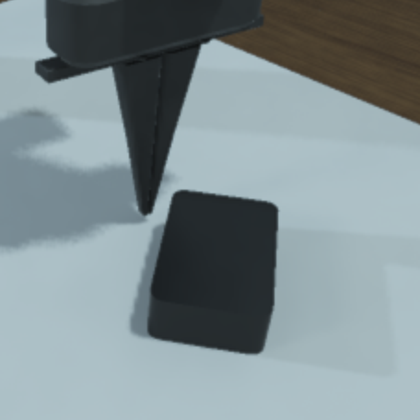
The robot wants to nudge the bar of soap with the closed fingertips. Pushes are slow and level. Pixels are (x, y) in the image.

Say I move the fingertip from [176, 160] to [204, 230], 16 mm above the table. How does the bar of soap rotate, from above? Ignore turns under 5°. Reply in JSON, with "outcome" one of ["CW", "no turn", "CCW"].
{"outcome": "no turn"}
